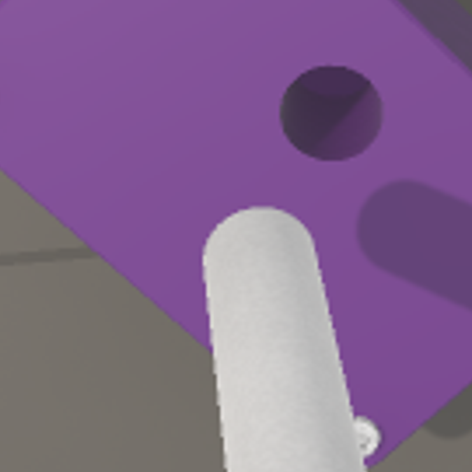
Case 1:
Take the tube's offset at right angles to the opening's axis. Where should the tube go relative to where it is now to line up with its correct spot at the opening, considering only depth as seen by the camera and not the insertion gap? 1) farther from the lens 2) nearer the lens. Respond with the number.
2
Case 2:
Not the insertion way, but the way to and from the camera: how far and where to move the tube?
6.4 mm closer to the camera
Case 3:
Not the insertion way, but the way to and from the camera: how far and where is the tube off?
6.4 mm too far from the camera
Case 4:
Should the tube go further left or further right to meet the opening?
right
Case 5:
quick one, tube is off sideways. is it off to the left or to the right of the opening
to the left
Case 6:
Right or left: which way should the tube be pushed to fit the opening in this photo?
It should be pushed to the right.
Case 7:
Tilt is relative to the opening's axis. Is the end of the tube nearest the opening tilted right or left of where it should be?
left
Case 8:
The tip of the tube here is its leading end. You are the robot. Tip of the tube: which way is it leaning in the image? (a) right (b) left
b
